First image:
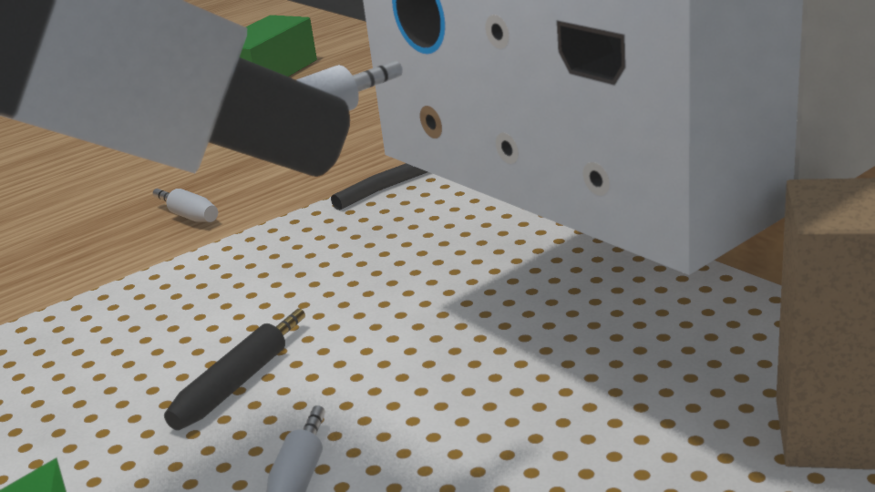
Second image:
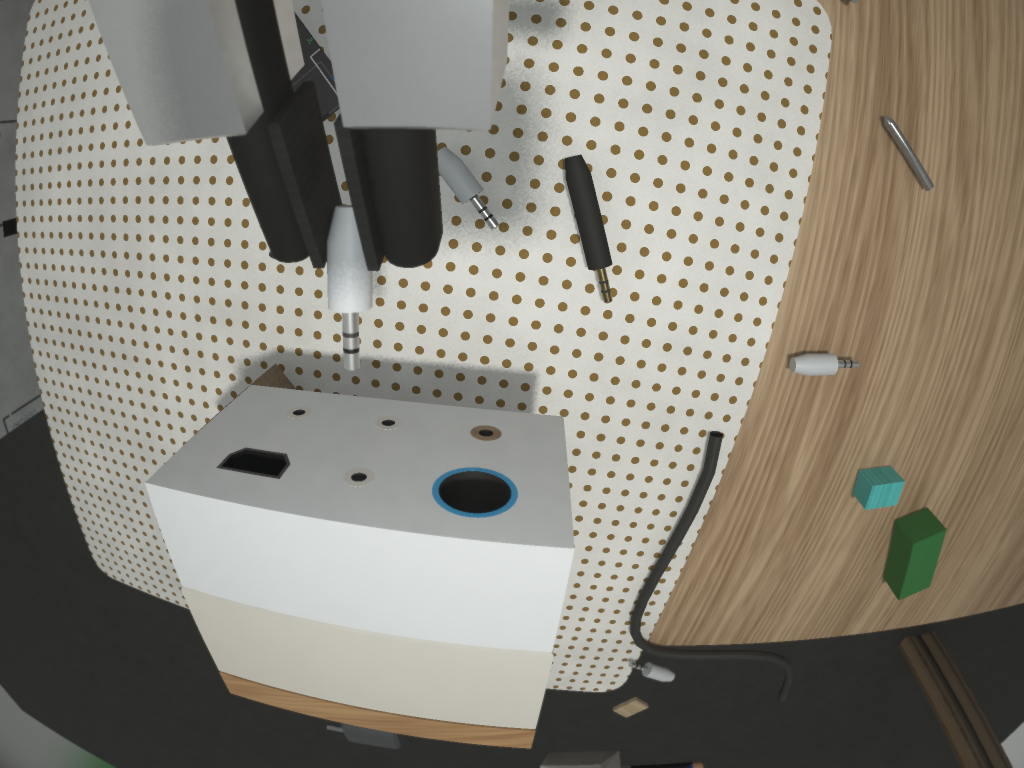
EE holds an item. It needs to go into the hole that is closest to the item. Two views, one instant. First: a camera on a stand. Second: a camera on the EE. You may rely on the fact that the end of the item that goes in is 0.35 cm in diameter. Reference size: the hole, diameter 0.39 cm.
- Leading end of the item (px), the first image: (398, 67)
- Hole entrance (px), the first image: (497, 31)
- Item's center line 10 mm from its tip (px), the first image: (360, 81)
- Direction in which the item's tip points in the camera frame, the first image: [0.76, -0.37, 0.53]
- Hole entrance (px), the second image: (358, 477)
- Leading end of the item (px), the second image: (352, 369)
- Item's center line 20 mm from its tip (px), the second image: (349, 278)
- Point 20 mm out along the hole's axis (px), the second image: (353, 402)
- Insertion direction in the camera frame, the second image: [-0.08, 0.91, 0.40]
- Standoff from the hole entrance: 28.0 mm
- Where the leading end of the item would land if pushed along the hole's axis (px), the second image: (358, 477)
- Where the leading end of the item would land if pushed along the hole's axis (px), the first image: (497, 31)
